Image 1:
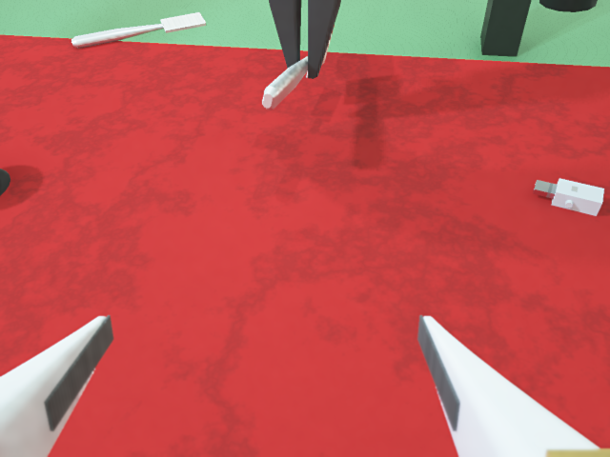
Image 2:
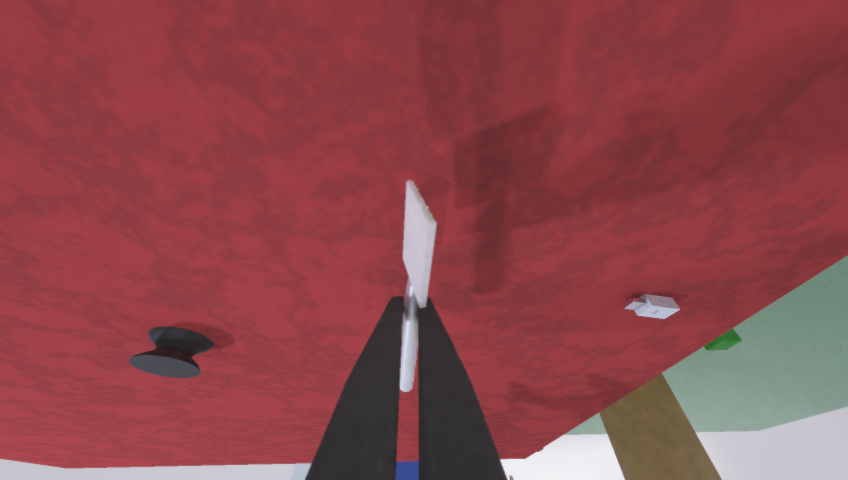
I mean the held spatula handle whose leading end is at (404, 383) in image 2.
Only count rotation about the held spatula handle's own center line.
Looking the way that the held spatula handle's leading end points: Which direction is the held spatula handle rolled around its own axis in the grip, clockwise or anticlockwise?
Anticlockwise
